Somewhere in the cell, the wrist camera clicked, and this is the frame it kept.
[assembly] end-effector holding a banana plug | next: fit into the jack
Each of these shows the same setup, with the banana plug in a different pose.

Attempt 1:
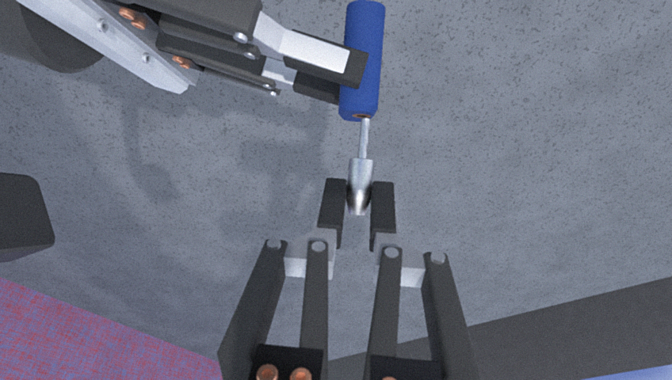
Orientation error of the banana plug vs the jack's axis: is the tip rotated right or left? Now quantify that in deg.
Right, 1 degree
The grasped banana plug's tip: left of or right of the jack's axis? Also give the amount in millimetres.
Right, 1.9 mm
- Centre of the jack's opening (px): [361, 116]

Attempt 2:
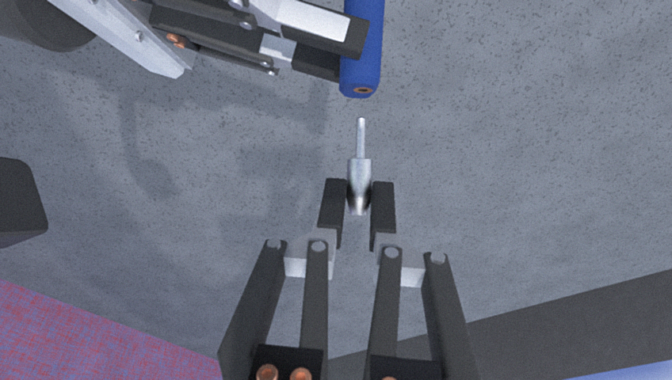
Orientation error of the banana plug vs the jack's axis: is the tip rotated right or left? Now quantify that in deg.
Left, 2 degrees
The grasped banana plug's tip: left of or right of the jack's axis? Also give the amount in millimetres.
Left, 0.1 mm
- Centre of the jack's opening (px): [363, 90]

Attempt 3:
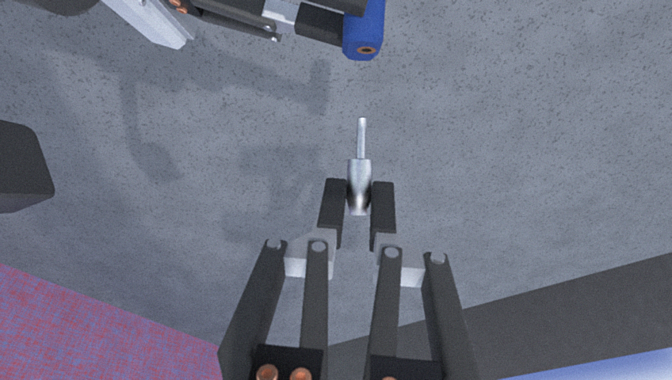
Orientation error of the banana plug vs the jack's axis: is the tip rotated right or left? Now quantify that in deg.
Left, 1 degree
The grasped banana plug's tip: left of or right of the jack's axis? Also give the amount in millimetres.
Left, 0.2 mm
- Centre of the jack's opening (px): [366, 50]

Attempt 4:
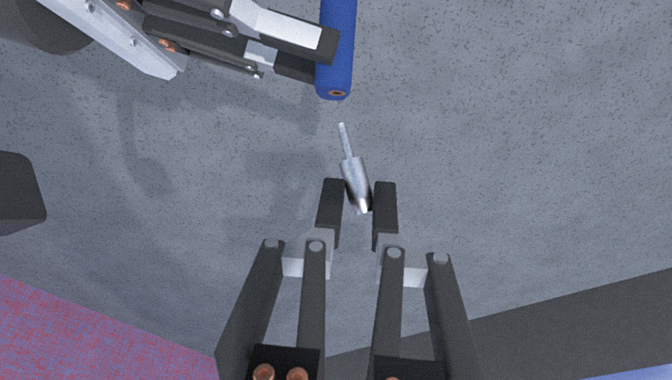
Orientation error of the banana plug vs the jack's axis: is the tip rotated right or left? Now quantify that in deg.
Left, 18 degrees
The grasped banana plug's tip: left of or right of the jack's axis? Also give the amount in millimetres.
Right, 2.6 mm
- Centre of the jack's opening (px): [336, 93]

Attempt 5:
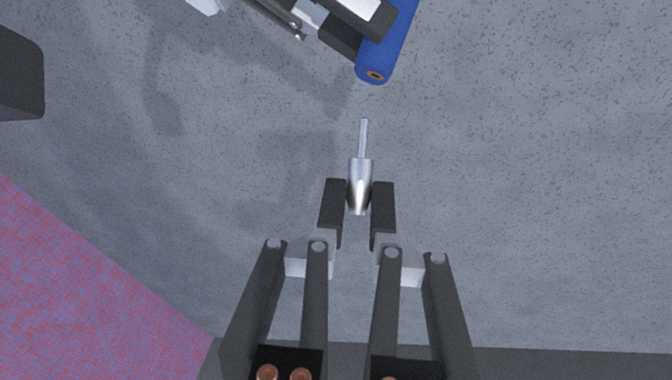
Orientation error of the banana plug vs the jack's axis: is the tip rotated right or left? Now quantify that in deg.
Left, 17 degrees
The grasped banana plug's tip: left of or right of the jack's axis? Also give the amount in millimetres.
Right, 2.1 mm
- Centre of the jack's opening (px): [375, 75]

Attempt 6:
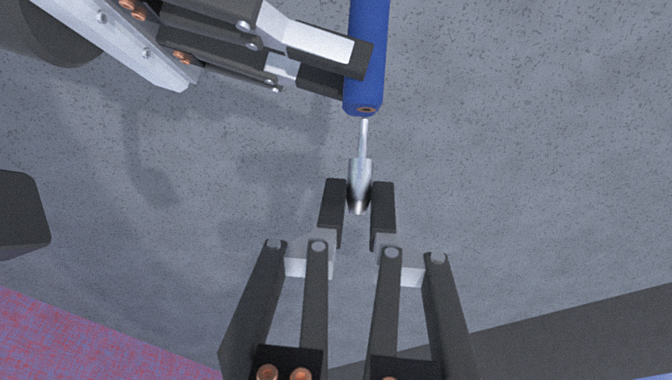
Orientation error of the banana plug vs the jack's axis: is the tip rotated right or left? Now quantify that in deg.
0 degrees
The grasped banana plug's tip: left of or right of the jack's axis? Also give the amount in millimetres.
Left, 0.5 mm
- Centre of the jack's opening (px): [366, 109]

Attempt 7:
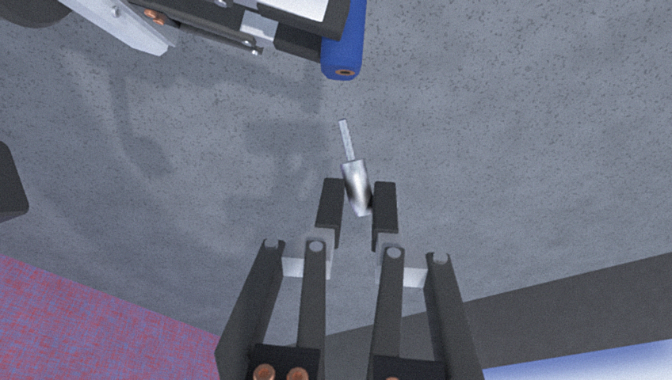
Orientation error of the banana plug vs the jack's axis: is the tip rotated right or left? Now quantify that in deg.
Left, 18 degrees
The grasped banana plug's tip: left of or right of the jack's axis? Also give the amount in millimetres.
Right, 0.1 mm
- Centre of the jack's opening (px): [345, 72]

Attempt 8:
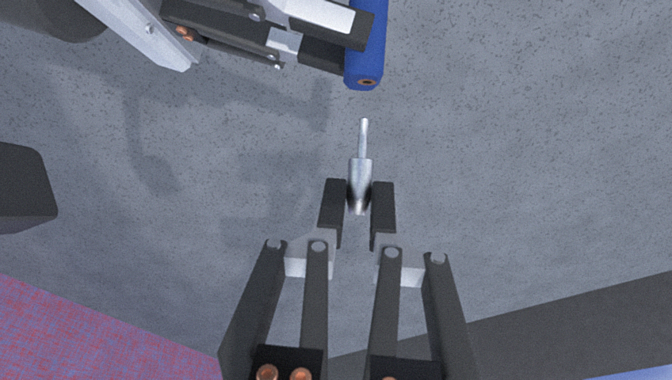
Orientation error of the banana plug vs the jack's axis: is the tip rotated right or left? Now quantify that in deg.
0 degrees
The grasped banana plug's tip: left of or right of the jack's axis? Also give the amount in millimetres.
0.0 mm
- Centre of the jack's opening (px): [366, 82]
